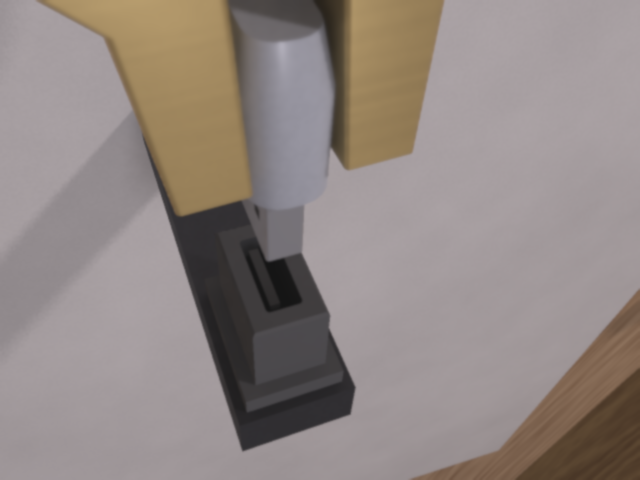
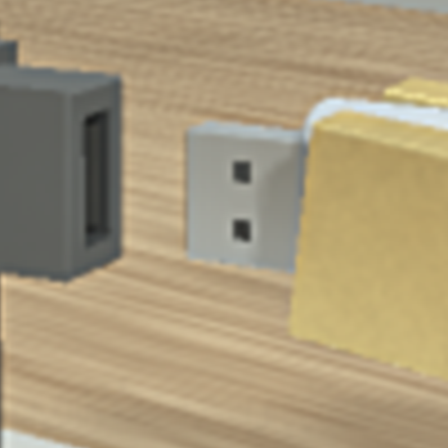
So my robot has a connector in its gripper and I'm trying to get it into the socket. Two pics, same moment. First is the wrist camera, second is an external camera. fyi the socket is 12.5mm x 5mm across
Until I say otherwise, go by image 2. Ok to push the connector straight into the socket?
Yes. It's lined up and straight, so guide it straight in.

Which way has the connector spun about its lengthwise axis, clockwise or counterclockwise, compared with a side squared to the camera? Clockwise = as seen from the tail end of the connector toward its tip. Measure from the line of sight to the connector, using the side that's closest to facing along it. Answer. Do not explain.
Counterclockwise
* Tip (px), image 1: [269, 221]
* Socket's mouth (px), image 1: [270, 271]
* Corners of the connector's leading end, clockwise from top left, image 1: [237, 191], [271, 183], [303, 253], [266, 263]
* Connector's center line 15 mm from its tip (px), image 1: [267, 128]
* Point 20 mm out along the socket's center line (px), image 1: [268, 164]
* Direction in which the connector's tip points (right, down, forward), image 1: [-0.05, 0.63, 0.78]
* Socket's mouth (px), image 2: [97, 178]
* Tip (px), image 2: [196, 189]
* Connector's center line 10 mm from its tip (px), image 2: [297, 201]
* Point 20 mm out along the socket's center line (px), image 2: [294, 201]
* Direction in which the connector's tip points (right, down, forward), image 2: [-0.86, -0.09, 0.50]
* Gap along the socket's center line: 10.3 mm
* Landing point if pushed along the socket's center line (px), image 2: [97, 177]
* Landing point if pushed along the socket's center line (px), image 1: [270, 271]
